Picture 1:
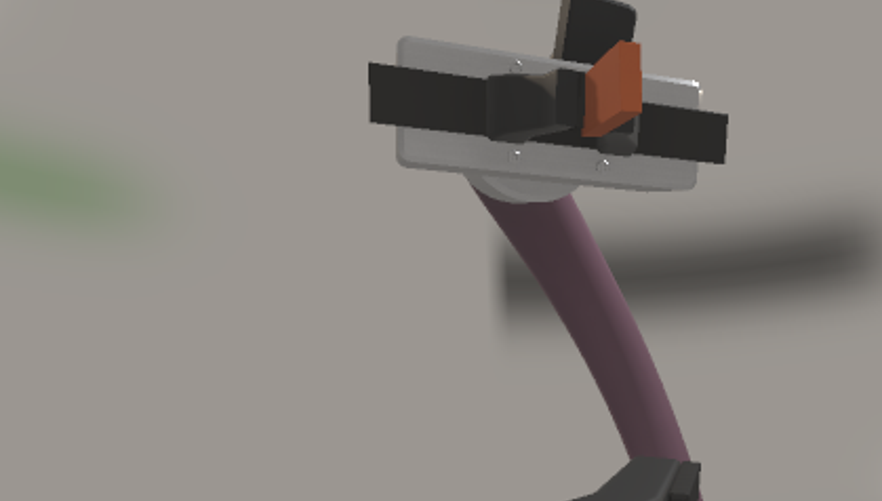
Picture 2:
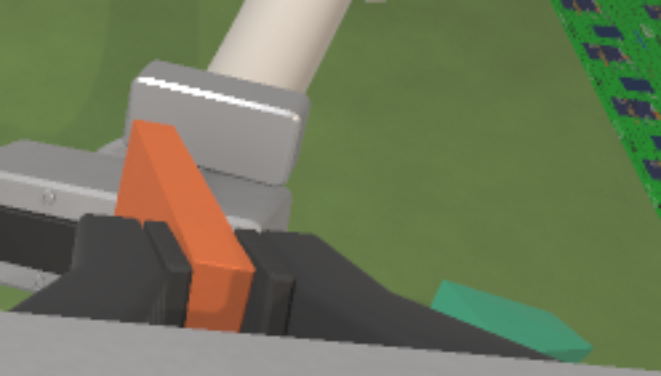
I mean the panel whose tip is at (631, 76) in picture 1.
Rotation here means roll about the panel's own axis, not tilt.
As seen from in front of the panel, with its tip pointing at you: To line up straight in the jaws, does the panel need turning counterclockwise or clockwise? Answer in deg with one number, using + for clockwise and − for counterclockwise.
+3.7

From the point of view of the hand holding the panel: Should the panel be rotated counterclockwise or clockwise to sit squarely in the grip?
Counterclockwise

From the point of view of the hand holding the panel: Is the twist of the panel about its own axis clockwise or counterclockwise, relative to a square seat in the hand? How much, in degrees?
3.7° clockwise
